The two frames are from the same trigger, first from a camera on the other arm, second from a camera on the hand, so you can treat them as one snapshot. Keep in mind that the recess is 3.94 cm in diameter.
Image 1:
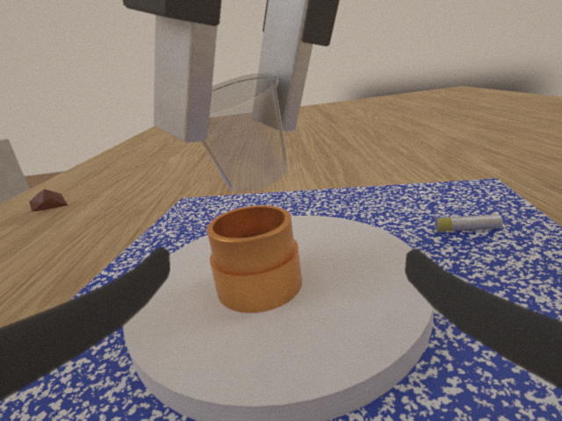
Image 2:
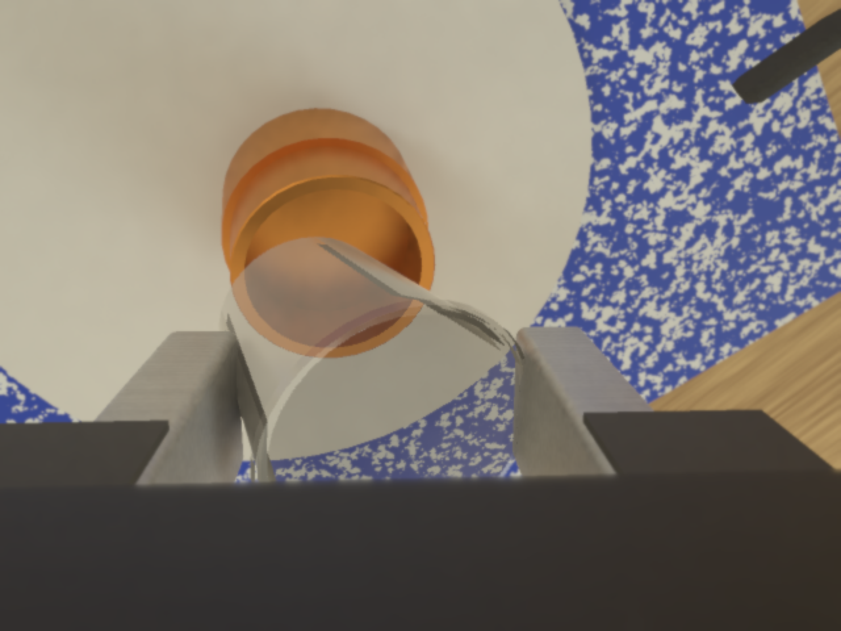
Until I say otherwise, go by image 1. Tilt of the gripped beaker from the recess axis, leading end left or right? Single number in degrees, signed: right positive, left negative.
11
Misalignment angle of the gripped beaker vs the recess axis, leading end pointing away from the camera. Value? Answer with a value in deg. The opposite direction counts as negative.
12
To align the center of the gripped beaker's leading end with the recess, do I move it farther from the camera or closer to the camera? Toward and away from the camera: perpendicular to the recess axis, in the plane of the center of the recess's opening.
Closer
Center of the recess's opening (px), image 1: (249, 221)
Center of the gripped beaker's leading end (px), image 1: (257, 173)
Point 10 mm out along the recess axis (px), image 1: (246, 204)
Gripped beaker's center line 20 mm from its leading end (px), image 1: (244, 139)
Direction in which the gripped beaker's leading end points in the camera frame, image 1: [0.28, 0.77, 0.57]
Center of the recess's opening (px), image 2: (334, 272)
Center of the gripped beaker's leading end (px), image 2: (305, 318)
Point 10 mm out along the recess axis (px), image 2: (339, 294)
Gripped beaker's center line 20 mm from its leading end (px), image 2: (345, 369)
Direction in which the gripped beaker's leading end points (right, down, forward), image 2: [-0.45, -0.44, 0.78]
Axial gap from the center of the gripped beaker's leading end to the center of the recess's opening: 24.9 mm
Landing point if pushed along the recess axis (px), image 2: (297, 260)
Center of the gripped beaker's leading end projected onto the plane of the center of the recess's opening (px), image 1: (263, 216)
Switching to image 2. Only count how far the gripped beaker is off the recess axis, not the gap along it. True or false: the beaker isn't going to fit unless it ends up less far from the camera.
False
